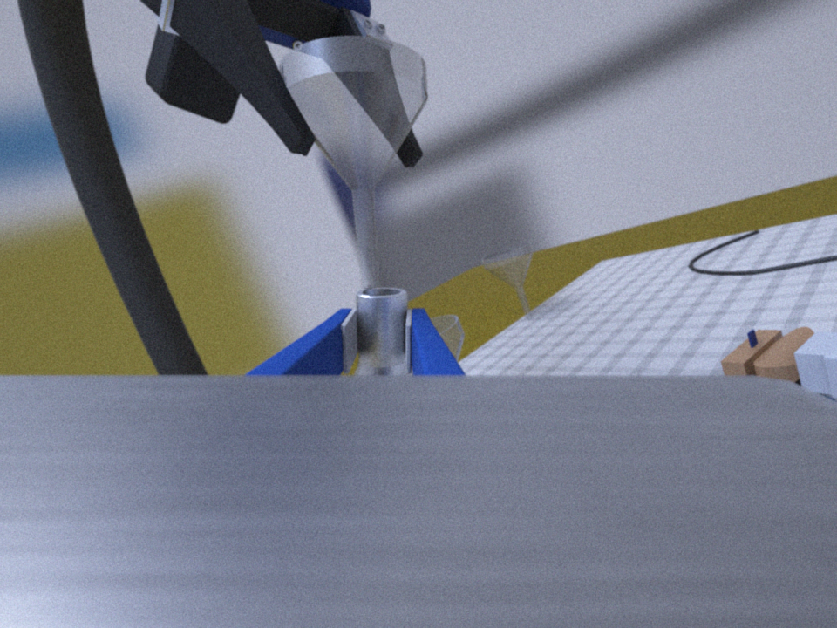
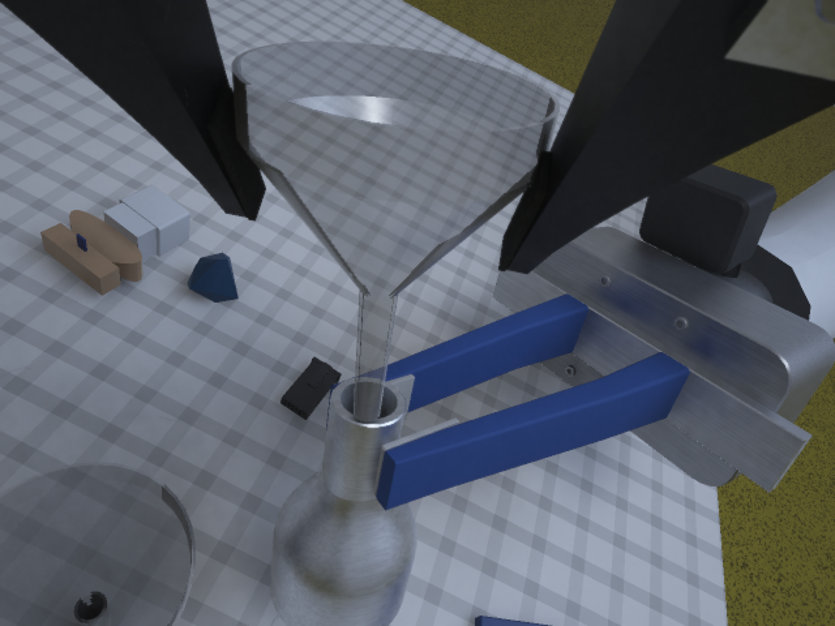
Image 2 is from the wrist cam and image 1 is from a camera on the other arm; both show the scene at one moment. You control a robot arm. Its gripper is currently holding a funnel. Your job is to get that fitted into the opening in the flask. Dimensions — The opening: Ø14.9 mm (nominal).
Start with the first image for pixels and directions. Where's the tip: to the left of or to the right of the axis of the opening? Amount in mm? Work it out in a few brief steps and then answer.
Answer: Tip at (370, 288), opening at (381, 291)
Gap along the axis ≈ 0.8 mm
Pushed straight in, it lands at (370, 290)
Its miss has a component of 11.3 px left
Scale that way ≈ 2.6 px/mm
Offset = 11.3 / 2.6 = 4.3 mm
So: 4.3 mm left
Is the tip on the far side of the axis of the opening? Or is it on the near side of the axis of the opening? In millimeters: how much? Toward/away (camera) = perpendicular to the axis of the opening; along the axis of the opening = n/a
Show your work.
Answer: The first image: tip at (370, 288), opening at (381, 291)
The second image: tip at (366, 412), opening at (369, 399)
Let g be the gap along the axis, d the offset away from the first image's camera, and s the offset to the right in the first image
s ≈ -4.3 mm
In the first image it looks 1.6 mm out along the axis: 0.98 g + 0.18 d = 1.6
In the second image it looks -0.1 mm across the axis (right is positive): -0.73 d - 0.69 s = -0.1
Solving: g = 0.9 mm, d = 4.2 mm
So: 4.2 mm to the far side
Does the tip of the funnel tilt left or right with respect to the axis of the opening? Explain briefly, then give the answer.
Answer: Tip at (370, 288)
50 mm back along its center line: (360, 154)
If it were straight, that would be at (366, 152)
The difference has a component of 6.2 px left
At about 2.73 px/mm, that's 6.2 / 2.73 = 2.3 mm
Its tail end leans asin(2.3 / 50) = 3° that way, so its tip points right
So: right
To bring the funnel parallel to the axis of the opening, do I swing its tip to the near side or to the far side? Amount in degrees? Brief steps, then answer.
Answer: If it were straight, the funnel would be seen about 80° from end-on
It's seen about 86° from end-on
Its tail end leans 86 - 80 = 6° to the far side, so its tip points to the near side
So: 6 degrees to the far side
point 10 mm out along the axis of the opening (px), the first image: (381, 265)
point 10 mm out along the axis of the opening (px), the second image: (374, 368)
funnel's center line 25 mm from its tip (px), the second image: (374, 333)
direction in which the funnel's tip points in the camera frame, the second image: [-0.12, 0.80, 0.58]
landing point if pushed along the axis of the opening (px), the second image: (366, 414)
